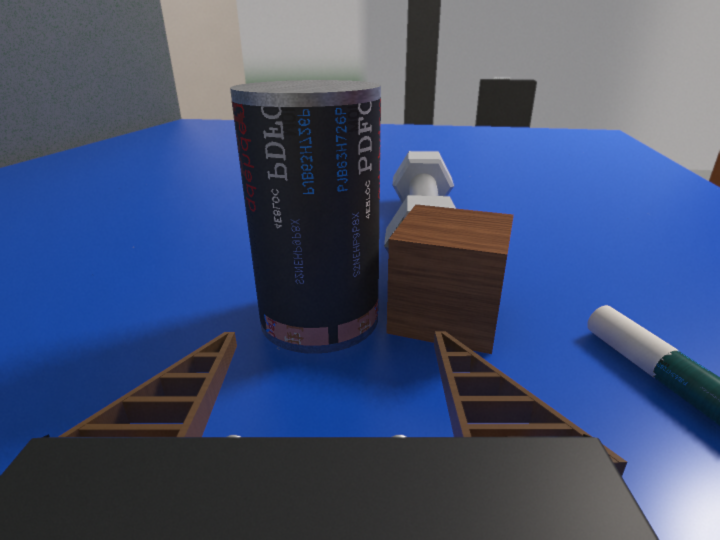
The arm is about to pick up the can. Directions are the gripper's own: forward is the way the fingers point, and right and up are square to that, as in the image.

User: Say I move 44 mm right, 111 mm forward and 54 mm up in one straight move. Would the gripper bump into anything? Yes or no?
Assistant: Yes

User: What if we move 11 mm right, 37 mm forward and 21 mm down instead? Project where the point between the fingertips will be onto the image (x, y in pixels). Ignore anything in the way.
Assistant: [365, 327]

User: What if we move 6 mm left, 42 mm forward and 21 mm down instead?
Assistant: [329, 320]
